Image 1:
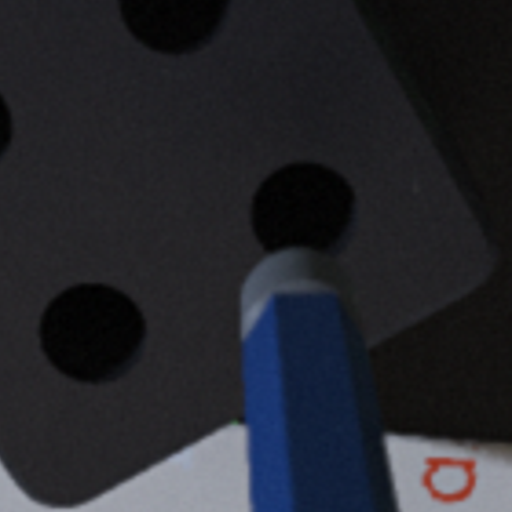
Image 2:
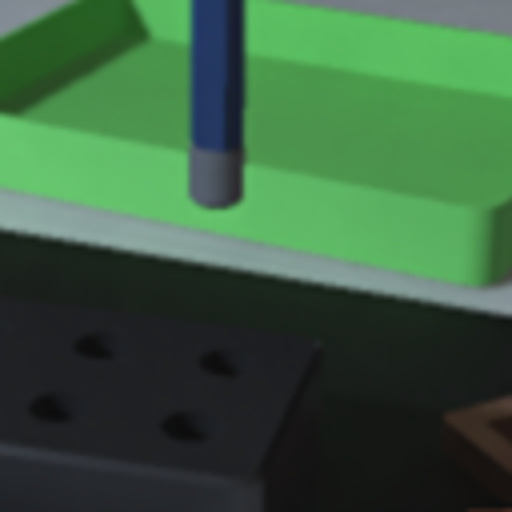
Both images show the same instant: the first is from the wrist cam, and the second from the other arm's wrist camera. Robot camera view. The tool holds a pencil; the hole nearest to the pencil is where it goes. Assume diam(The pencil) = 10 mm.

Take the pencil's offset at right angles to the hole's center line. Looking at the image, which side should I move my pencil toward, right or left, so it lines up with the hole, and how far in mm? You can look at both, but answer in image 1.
Right, 1.6 mm

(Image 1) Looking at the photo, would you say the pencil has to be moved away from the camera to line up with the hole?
Yes
